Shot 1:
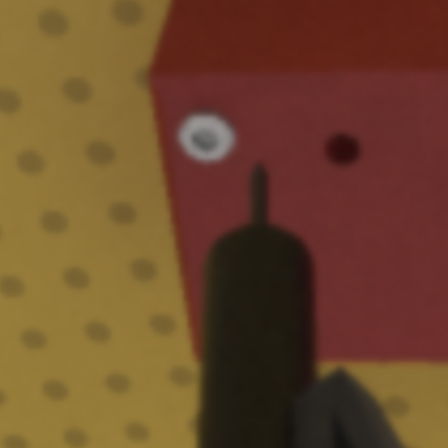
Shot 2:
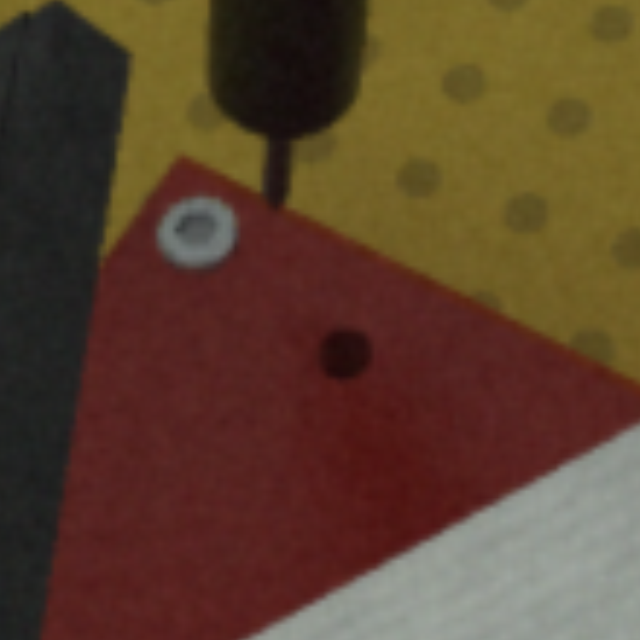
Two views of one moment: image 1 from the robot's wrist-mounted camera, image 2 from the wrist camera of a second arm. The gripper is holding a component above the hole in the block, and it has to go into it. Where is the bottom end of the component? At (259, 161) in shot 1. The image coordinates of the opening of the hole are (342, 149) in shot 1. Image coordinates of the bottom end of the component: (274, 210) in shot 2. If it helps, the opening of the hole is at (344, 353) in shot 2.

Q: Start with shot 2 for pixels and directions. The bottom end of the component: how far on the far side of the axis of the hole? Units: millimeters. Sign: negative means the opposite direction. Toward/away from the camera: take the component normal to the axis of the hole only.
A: 7
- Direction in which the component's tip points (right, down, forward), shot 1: [0.00, -0.61, 0.79]
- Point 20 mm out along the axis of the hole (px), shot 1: (321, 281)
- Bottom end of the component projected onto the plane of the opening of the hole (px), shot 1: (268, 118)
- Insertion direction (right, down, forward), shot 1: [0.13, -0.67, 0.73]
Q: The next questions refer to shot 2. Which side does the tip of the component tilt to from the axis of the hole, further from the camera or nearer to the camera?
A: Further
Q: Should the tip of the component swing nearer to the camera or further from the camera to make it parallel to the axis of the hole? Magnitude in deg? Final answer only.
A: 3° nearer
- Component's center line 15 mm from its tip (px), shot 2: (282, 93)
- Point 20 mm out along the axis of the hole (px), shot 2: (310, 202)
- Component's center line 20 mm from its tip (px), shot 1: (259, 286)
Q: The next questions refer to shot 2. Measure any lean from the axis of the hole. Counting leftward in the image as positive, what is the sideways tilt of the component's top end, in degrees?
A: -8°
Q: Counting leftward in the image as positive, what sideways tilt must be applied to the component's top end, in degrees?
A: 8°
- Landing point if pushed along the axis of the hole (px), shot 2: (287, 263)
